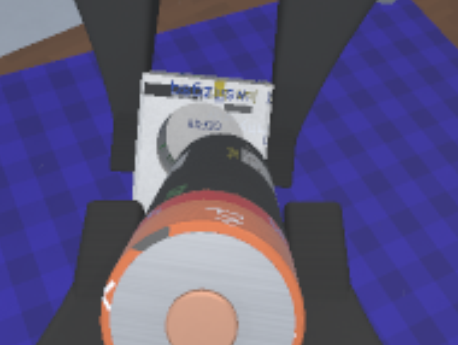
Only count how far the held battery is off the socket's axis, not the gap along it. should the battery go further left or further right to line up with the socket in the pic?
further left

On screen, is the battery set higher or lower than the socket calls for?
lower

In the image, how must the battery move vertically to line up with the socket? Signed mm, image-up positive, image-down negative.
+4 mm
